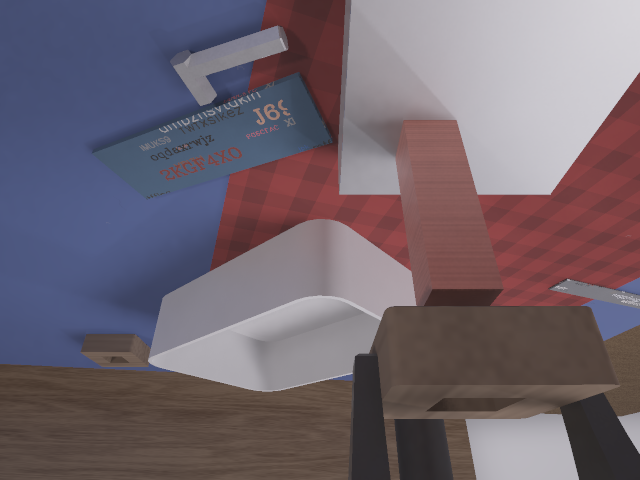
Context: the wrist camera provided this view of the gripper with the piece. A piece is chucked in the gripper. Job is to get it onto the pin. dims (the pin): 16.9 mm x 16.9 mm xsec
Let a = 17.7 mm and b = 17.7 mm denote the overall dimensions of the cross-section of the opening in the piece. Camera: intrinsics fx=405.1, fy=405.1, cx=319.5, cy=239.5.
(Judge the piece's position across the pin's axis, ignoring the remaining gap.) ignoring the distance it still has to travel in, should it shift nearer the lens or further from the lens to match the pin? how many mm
nearer the lens, 4 mm
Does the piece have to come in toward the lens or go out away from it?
in
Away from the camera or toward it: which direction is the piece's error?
Away from the camera.
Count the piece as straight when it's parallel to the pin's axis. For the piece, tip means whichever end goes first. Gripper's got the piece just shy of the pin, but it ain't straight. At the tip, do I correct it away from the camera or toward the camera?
Away
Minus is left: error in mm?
-1 mm
